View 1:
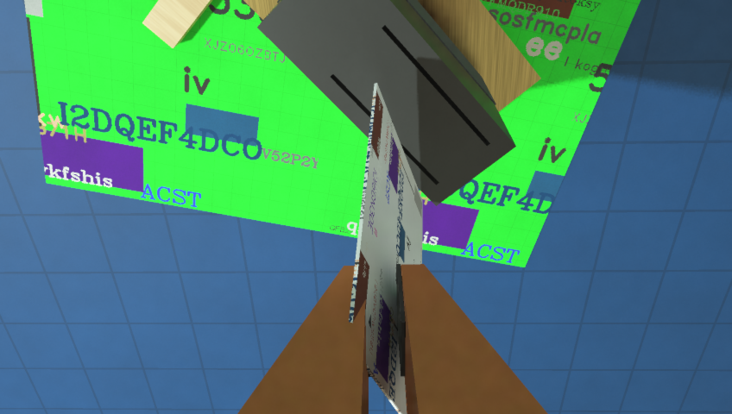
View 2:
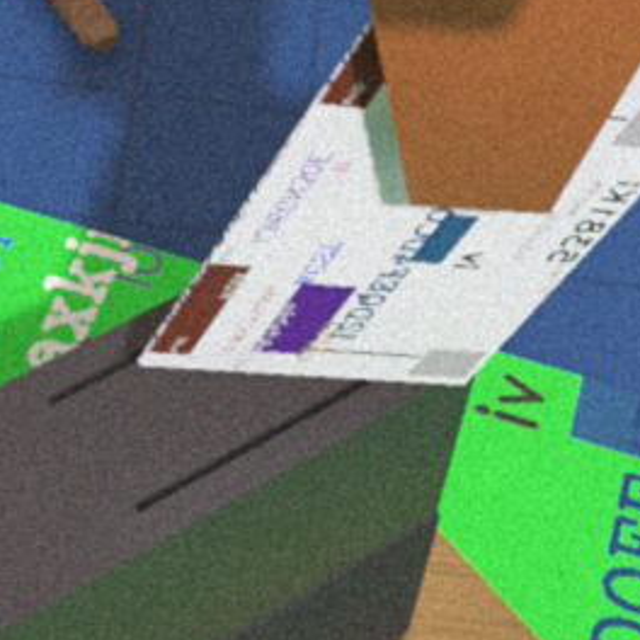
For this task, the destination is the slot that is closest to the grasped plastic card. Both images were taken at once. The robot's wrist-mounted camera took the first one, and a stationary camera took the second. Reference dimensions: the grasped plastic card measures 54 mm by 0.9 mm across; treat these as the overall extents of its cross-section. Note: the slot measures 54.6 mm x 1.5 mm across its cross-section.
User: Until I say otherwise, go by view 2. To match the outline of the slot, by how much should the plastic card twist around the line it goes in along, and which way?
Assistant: Anticlockwise, 25°.
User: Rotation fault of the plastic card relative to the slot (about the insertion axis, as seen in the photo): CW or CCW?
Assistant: CW
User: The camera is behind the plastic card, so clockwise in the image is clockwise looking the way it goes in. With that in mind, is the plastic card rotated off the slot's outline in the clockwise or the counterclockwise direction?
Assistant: It's rotated off in the clockwise direction.
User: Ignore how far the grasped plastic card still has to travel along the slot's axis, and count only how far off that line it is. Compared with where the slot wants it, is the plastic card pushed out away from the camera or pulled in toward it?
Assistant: Pushed out
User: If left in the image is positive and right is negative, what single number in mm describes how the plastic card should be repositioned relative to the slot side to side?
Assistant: +2 mm
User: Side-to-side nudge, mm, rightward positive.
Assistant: -2 mm
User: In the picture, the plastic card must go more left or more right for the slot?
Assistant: More left
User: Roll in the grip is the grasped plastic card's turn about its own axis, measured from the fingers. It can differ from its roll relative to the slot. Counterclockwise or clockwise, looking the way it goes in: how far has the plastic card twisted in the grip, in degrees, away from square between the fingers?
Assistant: counterclockwise, 17 degrees
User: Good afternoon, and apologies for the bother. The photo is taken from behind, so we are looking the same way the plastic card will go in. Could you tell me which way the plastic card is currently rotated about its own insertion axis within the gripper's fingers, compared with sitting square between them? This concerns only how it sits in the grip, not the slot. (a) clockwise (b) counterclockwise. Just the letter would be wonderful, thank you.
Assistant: b
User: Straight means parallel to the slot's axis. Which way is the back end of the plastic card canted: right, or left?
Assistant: It's canted right.
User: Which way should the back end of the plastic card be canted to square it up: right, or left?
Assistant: It should be canted left.
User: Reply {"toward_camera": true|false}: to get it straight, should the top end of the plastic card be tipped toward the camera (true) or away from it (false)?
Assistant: {"toward_camera": false}
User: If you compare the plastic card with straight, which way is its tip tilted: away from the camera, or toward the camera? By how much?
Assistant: Away from the camera, 2 degrees
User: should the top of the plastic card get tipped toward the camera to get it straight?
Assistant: no
